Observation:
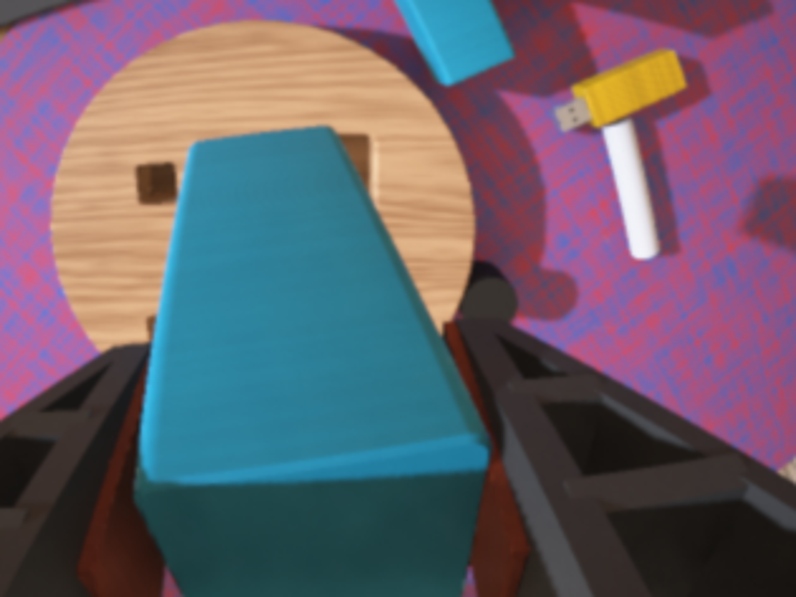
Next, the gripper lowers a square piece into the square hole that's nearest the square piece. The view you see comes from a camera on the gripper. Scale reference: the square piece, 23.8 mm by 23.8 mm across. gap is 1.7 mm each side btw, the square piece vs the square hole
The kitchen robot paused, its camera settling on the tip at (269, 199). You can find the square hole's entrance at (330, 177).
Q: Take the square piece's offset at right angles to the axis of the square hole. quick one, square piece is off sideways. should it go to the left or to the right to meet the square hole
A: to the right

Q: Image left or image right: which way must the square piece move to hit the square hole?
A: Image right

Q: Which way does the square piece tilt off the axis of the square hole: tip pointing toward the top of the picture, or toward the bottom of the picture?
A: Up

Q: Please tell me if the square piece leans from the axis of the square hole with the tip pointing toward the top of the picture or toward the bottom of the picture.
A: Up

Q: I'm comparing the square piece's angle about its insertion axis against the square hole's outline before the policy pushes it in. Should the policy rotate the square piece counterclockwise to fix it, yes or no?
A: No.

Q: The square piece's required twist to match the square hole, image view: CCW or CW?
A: CW

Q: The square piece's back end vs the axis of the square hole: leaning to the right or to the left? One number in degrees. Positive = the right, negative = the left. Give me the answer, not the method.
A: +7

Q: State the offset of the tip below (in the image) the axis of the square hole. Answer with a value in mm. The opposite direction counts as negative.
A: -14.5

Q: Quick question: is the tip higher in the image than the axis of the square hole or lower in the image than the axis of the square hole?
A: Higher

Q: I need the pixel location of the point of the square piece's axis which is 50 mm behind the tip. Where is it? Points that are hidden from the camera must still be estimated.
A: (299, 402)

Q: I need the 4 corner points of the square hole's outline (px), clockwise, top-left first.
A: (285, 135), (375, 134), (373, 218), (288, 219)

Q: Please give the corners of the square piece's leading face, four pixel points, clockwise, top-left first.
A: (190, 143), (333, 126), (341, 250), (211, 267)

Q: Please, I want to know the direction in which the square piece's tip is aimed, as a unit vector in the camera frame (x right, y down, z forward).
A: [-0.16, -0.60, 0.78]

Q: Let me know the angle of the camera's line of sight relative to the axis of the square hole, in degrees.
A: 12°

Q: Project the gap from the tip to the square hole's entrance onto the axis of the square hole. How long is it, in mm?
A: Unclear when looking along the axis: probably 84 to 104 mm. A side view would help.

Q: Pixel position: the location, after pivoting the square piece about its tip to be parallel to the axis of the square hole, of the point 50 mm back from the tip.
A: (227, 331)

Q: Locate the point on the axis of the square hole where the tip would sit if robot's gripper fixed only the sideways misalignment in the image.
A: (340, 279)

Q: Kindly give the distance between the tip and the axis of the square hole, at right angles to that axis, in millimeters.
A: 18.7 mm
